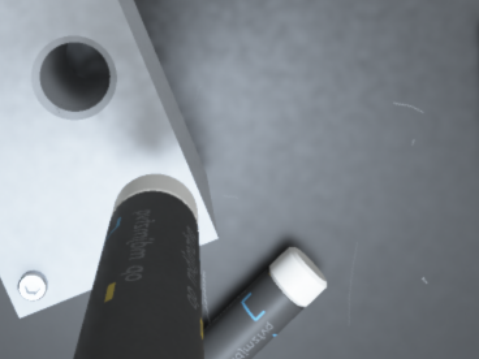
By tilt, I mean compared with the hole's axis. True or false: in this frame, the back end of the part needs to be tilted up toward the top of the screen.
True

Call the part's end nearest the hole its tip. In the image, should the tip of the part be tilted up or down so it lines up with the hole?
down

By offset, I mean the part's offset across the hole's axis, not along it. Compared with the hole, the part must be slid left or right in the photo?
Left

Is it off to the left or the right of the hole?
right

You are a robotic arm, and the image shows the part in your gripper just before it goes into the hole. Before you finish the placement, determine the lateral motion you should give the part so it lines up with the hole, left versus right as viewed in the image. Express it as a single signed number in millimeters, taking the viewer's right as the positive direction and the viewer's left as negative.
-16.2 mm

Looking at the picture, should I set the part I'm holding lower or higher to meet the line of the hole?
higher

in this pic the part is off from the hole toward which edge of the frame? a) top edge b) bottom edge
b

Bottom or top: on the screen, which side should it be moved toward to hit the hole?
top
